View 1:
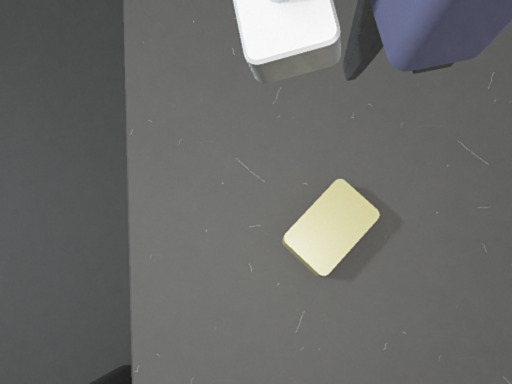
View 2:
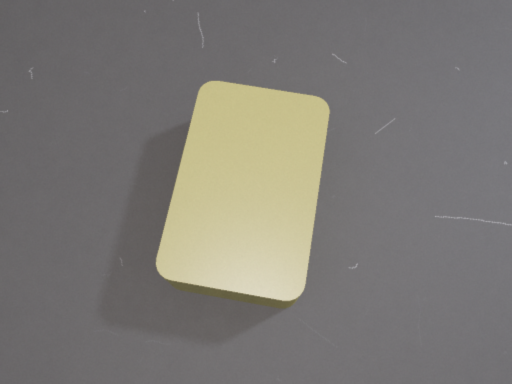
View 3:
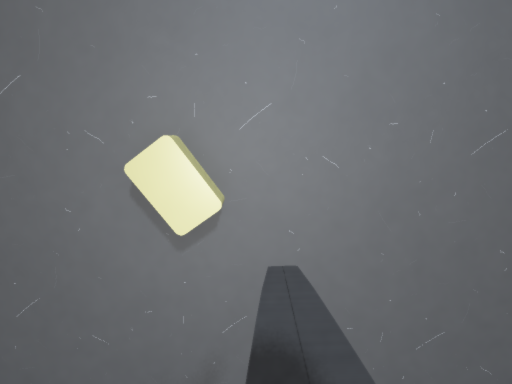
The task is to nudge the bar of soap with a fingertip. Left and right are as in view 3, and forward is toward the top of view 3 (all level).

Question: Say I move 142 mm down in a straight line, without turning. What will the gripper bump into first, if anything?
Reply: Nothing
